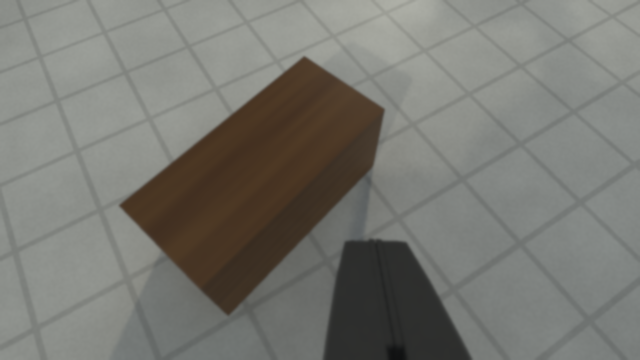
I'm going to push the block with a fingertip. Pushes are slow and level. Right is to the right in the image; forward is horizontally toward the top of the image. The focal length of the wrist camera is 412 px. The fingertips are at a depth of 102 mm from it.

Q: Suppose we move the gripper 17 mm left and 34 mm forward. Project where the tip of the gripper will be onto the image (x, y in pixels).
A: (308, 137)

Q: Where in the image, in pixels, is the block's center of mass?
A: (267, 182)

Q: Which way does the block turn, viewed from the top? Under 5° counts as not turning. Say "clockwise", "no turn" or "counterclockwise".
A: counterclockwise

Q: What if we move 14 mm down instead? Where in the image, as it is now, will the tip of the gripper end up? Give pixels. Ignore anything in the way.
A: (368, 267)

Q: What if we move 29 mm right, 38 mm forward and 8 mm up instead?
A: (474, 106)

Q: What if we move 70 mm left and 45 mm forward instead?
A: (133, 108)

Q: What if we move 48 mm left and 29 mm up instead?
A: (133, 199)
